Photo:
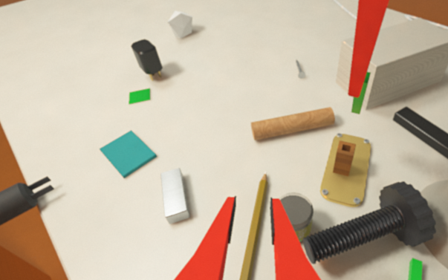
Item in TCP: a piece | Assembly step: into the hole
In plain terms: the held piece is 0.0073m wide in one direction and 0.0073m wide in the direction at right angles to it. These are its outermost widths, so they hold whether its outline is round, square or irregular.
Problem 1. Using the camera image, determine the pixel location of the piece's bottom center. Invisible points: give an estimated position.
(356, 109)

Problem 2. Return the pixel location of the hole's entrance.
(346, 147)

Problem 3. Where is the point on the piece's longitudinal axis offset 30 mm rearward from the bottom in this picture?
(358, 98)

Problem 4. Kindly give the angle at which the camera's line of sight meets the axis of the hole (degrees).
42°

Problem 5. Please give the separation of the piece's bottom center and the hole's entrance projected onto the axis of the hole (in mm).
40.3 mm

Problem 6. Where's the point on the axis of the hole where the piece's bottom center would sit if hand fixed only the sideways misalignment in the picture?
(353, 115)

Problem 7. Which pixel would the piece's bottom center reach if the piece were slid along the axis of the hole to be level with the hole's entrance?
(349, 141)

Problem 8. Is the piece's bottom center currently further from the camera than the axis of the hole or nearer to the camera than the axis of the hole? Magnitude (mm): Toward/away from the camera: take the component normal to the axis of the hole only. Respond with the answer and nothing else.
further, 8.4 mm

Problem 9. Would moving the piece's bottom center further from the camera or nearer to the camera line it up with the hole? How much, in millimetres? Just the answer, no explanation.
nearer, 8.4 mm

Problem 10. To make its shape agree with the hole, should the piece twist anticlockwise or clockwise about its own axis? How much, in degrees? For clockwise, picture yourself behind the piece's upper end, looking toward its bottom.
Hard to tell from this view: probably between 9° clockwise and 31° anticlockwise. I'd look again from closer, or from another side.

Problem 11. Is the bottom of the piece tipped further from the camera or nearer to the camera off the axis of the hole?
further

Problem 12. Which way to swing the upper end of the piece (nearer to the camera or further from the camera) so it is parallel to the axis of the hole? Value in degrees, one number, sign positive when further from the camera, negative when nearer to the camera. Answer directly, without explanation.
33

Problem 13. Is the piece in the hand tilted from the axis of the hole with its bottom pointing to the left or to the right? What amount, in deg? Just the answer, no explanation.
0°
